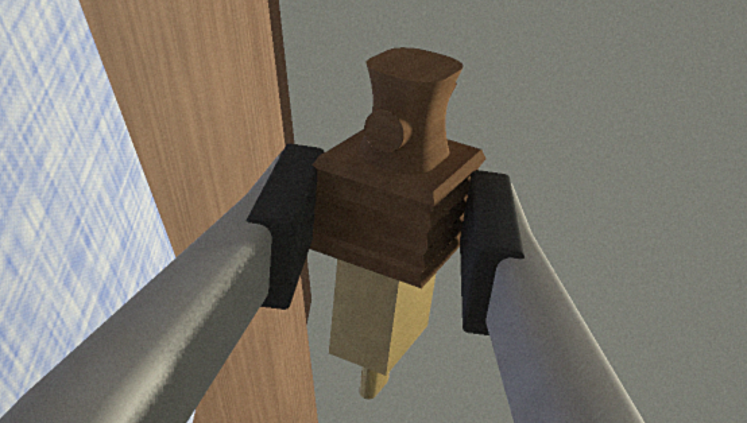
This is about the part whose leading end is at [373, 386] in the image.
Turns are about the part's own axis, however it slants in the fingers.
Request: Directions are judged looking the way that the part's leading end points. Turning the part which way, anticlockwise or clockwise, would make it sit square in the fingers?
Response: anticlockwise
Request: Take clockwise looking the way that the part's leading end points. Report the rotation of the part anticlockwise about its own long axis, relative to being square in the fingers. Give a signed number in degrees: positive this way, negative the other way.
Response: -22
